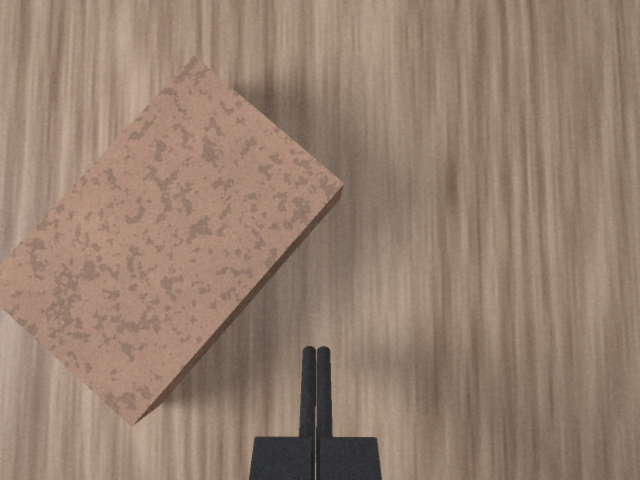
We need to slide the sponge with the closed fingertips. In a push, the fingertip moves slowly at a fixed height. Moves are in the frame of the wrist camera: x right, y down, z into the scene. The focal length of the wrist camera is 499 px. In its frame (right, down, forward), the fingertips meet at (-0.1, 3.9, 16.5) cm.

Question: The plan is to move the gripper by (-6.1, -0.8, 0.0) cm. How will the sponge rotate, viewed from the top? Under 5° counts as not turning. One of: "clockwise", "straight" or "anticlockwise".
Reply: clockwise
